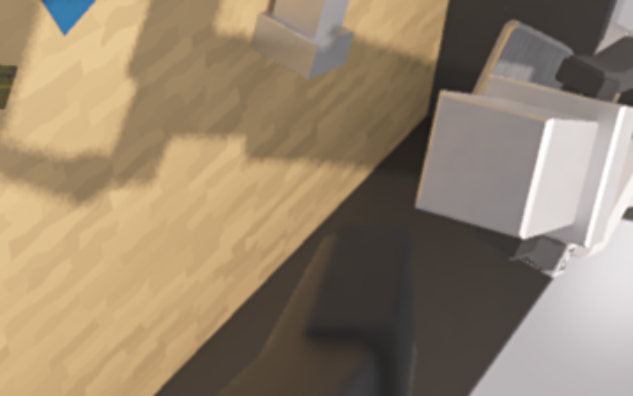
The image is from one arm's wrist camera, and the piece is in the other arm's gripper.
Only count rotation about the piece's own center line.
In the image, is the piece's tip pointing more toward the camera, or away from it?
toward

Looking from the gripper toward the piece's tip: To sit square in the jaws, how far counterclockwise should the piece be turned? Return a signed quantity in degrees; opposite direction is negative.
14
